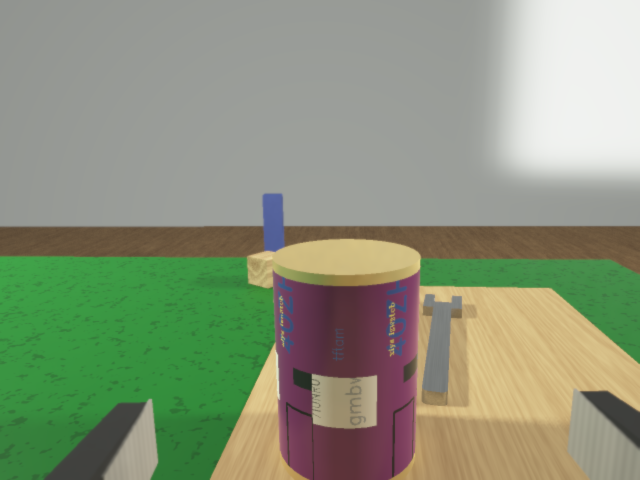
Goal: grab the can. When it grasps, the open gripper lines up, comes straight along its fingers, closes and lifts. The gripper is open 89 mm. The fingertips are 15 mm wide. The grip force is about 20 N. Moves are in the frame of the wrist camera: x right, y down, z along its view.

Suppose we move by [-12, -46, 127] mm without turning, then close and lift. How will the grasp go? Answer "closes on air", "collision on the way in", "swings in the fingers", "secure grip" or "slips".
closes on air

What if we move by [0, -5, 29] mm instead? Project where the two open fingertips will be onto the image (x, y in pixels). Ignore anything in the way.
[193, 371] and [516, 363]

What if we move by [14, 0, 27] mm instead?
[239, 391] and [569, 383]

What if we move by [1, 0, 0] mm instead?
[160, 429] and [574, 418]

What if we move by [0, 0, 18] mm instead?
[179, 402] and [533, 393]

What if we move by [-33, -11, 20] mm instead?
[50, 355] and [399, 347]
